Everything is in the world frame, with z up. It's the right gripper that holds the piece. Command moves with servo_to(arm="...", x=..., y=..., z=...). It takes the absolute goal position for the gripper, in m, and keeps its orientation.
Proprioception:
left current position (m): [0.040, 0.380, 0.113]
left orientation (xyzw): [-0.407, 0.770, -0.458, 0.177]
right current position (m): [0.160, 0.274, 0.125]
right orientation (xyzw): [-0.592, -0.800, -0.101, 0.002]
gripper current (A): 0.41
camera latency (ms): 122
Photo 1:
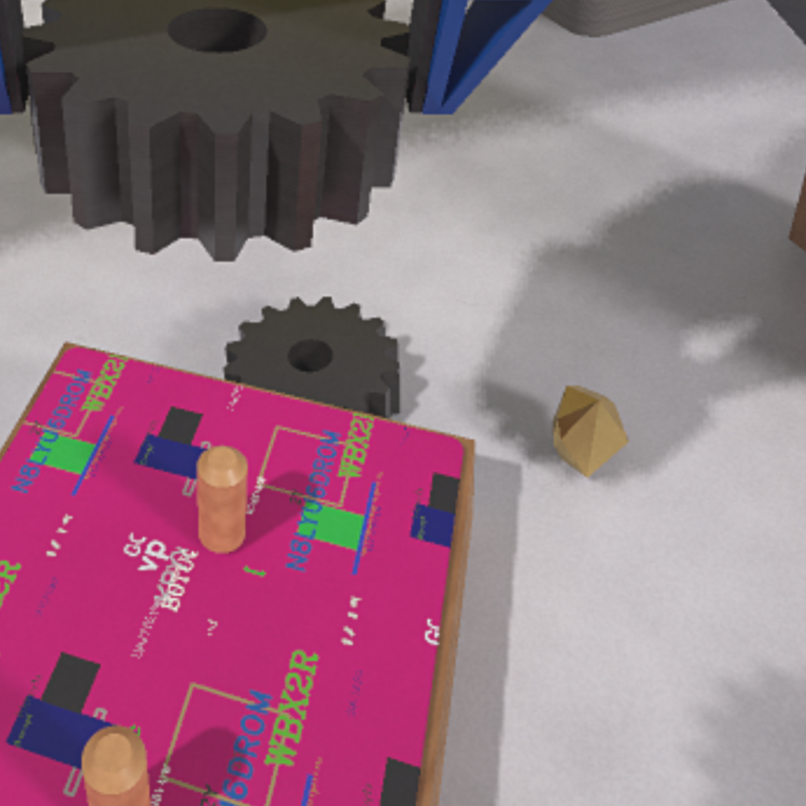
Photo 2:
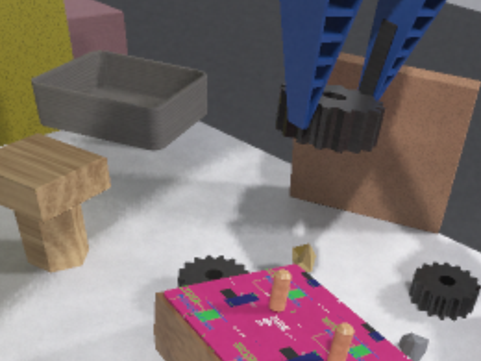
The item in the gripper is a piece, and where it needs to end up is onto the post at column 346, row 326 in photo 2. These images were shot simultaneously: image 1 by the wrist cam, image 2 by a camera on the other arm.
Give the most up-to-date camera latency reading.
122 ms
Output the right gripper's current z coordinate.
0.125 m
